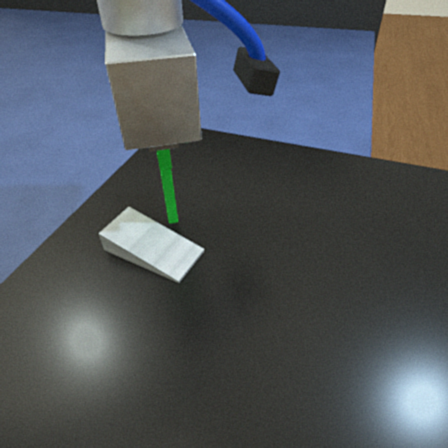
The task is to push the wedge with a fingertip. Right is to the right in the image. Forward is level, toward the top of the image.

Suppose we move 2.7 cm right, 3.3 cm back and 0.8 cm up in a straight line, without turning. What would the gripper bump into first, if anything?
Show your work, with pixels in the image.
Path of the gripper's tip: (172, 214) to (194, 229)
Height above the table: 1.1 cm to 1.9 cm
Nothing is in the way.
Answer: Nothing
